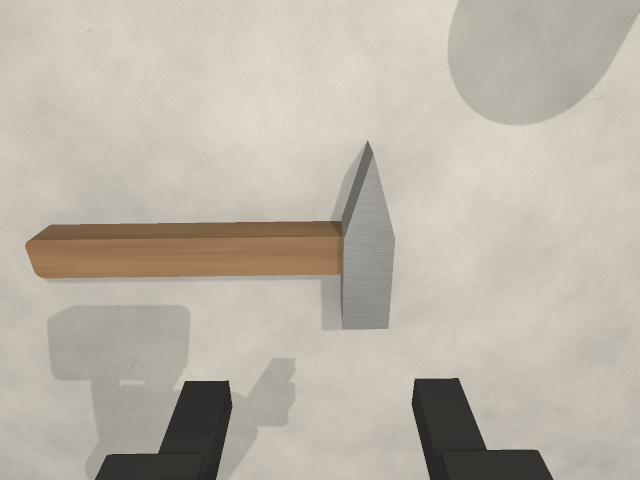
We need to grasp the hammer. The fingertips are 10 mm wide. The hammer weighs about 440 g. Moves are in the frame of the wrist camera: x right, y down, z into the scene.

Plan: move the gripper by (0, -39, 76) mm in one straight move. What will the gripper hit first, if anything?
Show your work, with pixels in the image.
Path of the gripper's tip: (321, 390) to (320, 253)
Height above the table: 120 mm to 35 mm
Nothing is in the way.
Answer: Nothing
